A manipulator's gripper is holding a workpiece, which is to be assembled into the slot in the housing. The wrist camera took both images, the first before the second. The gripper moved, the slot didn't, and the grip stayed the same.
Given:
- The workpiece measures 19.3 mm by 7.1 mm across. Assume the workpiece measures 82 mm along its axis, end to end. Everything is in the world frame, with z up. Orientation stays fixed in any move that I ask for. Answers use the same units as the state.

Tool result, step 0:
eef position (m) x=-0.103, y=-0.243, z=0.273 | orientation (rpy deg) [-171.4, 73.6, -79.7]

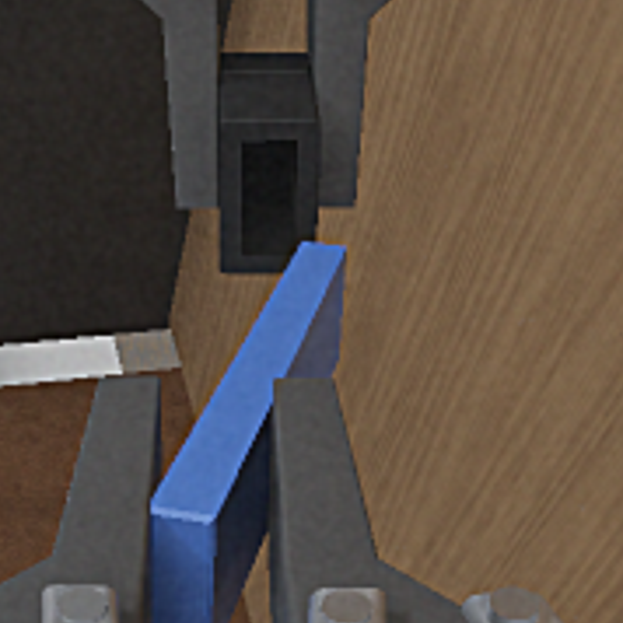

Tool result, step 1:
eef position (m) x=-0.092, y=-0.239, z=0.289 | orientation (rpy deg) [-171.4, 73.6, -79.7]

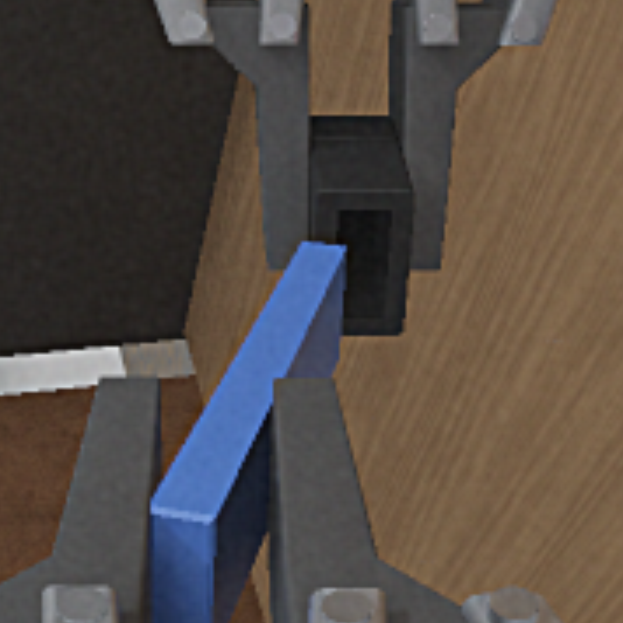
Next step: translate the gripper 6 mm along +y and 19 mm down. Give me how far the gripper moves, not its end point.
x=0.000, y=0.006, z=-0.019
